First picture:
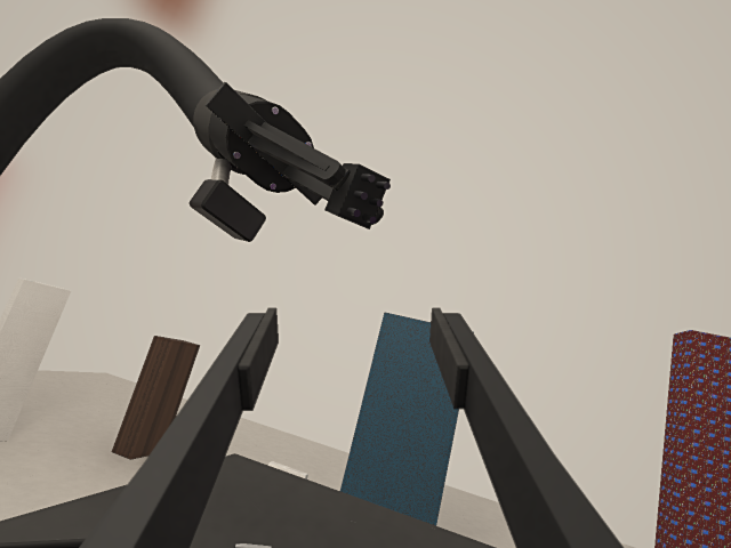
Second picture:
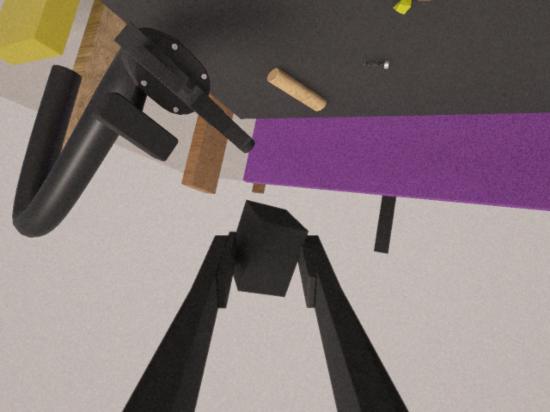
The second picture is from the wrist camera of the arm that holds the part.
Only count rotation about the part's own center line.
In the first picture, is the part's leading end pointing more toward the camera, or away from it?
toward
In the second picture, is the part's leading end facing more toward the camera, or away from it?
away
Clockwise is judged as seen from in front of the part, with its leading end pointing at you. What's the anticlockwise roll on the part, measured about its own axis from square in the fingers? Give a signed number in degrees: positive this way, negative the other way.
18
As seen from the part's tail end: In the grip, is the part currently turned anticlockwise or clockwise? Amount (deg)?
clockwise, 18°
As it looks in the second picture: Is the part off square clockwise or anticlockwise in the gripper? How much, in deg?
clockwise, 18°
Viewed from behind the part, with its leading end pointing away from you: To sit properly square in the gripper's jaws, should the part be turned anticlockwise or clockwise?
anticlockwise
